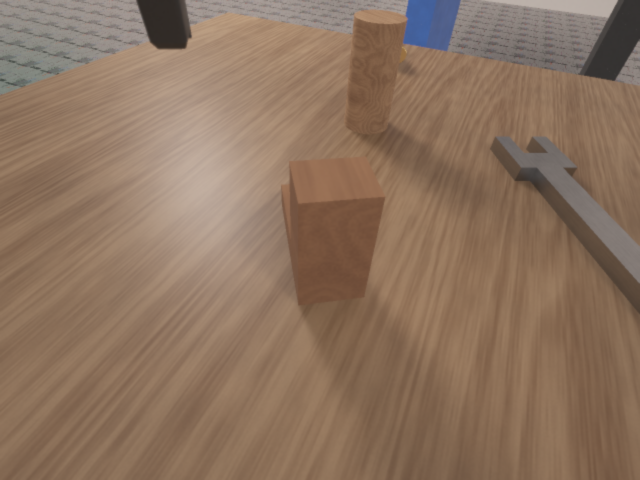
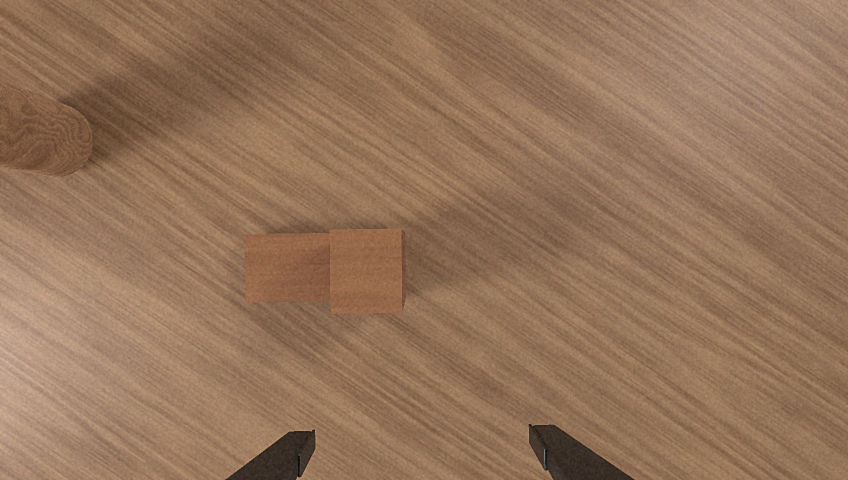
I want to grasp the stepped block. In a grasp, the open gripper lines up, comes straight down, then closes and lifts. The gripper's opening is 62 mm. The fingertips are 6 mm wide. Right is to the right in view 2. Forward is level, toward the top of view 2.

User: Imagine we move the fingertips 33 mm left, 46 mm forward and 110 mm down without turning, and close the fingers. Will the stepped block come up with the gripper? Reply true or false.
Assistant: true

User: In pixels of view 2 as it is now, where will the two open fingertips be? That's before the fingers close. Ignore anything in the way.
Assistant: (294, 266) and (417, 263)

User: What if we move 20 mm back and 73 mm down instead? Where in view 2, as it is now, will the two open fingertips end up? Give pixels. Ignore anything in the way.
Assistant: (349, 421) and (492, 418)

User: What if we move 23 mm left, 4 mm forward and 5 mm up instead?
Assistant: (230, 430) and (451, 425)

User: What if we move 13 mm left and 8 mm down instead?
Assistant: (277, 429) and (480, 424)
